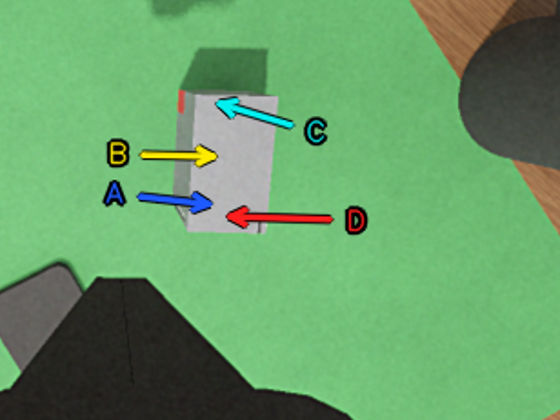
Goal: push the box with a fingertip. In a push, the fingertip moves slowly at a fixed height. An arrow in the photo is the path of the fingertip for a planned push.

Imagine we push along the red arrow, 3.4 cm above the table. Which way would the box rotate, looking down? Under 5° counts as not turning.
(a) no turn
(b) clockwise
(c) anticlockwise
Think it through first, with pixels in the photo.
The push goes from [329, 219] to [230, 216].
In the photo, it goes mostly left.
The center of mass is at [218, 156].
The push's line passes below the center of mass.
Pushing left, below the center of mass, turns it clockwise.
Answer: b
